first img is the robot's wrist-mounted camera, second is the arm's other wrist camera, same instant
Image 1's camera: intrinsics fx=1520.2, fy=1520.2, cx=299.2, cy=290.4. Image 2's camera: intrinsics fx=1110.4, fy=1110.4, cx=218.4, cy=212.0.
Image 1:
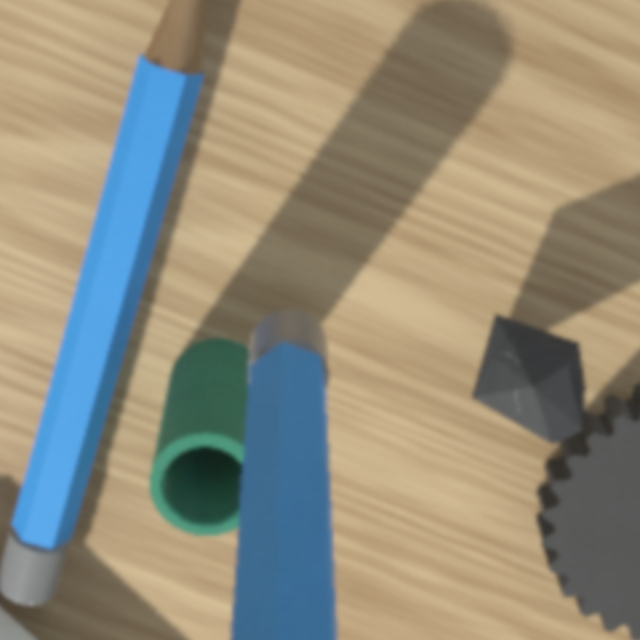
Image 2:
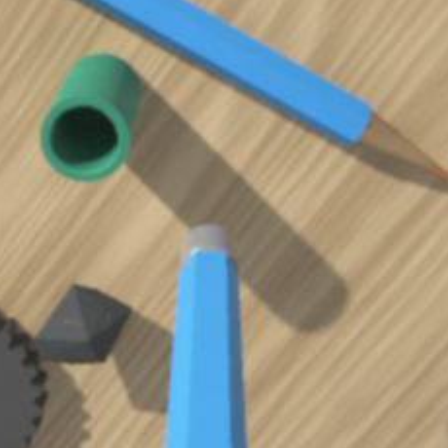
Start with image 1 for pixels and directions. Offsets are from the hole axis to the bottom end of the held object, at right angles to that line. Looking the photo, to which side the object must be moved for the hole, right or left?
Left
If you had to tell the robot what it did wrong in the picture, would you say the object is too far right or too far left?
I'd say it's too far right.
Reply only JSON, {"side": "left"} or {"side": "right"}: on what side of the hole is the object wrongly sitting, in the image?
{"side": "right"}
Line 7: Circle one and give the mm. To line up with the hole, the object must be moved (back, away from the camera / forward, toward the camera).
Back, away from the camera, 27.4 mm
